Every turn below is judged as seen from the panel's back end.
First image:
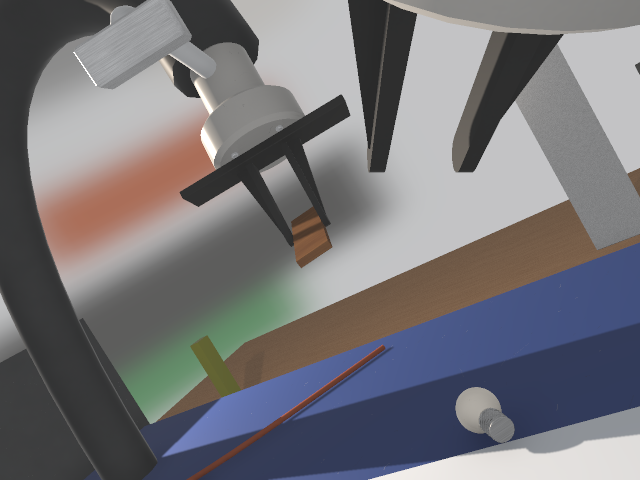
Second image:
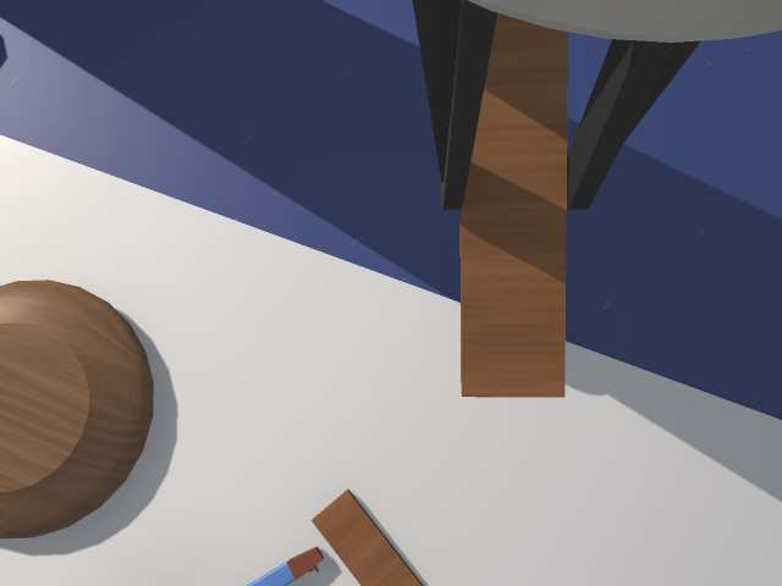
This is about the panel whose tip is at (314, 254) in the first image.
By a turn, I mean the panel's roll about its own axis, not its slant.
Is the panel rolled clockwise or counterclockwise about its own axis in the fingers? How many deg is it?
clockwise, 4°
